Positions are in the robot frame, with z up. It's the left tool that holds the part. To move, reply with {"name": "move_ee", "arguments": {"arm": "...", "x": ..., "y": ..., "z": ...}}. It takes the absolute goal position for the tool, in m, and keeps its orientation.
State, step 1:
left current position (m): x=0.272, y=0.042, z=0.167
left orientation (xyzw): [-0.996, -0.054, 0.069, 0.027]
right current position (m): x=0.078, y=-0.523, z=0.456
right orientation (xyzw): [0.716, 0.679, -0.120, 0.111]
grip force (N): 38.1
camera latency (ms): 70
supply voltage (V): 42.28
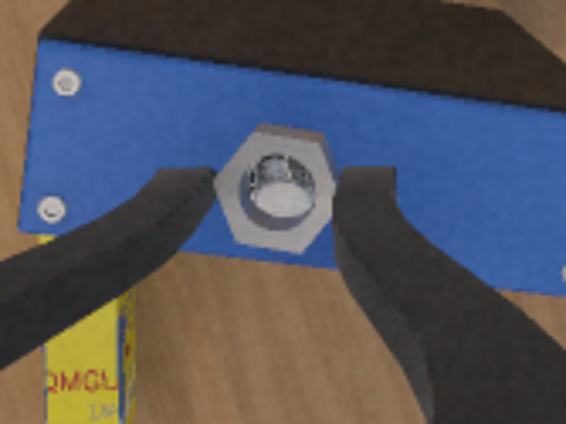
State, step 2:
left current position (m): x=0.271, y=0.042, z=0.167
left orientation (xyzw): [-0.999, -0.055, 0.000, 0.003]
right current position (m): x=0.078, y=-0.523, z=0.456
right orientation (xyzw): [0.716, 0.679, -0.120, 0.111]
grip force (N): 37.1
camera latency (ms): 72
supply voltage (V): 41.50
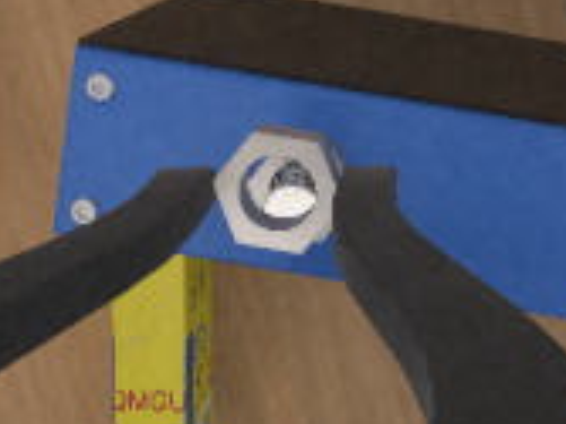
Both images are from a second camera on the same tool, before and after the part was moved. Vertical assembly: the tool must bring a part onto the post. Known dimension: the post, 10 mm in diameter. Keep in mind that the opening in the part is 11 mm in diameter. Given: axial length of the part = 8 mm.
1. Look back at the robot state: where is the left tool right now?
x=0.271, y=0.042, z=0.167

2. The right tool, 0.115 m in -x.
{"name": "move_ee", "arguments": {"arm": "right", "x": -0.037, "y": -0.523, "z": 0.456}}

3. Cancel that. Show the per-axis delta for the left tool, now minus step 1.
x=-0.001, y=0.000, z=0.000
